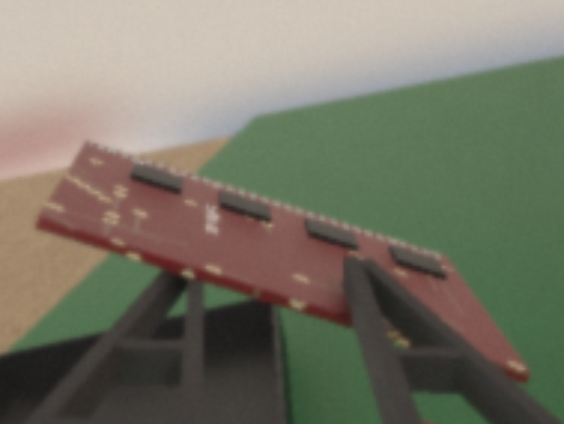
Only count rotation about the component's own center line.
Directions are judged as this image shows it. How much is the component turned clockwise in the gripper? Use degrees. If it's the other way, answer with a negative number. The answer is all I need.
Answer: 16.6
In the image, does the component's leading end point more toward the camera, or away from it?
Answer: Away
